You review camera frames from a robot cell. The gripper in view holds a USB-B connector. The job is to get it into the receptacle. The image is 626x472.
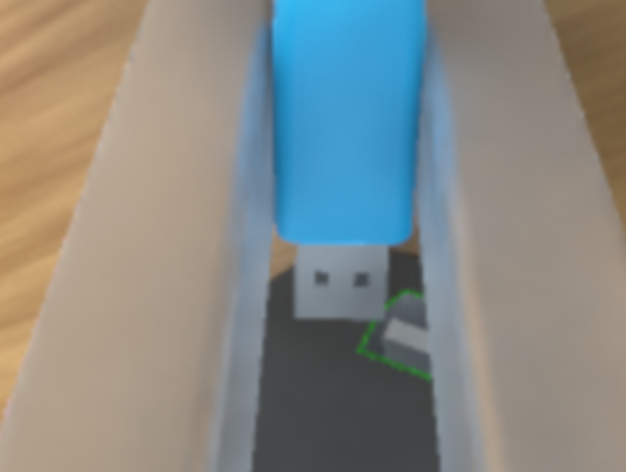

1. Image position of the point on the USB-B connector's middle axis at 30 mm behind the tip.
[348, 45]
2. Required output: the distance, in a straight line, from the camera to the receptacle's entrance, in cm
15.3 cm
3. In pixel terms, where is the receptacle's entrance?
[418, 333]
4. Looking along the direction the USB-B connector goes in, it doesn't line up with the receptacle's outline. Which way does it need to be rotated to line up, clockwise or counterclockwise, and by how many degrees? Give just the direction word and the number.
clockwise 25
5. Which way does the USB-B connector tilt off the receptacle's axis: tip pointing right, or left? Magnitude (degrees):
Left, 4 degrees
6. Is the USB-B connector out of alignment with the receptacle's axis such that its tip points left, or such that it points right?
Left
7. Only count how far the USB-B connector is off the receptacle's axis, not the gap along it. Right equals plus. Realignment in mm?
7.1 mm
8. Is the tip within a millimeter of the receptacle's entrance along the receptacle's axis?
No
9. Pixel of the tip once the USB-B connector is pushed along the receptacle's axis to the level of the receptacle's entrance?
[344, 343]
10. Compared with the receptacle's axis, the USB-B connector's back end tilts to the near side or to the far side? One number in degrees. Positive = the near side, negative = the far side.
2
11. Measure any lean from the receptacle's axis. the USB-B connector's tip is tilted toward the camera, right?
no
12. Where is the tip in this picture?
[340, 286]
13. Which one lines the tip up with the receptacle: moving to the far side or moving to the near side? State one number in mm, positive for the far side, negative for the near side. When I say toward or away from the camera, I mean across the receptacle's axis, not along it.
0.8
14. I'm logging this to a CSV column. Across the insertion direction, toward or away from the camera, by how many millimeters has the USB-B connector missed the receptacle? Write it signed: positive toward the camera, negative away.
0.8
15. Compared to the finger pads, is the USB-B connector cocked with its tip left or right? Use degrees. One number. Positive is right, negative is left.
-1
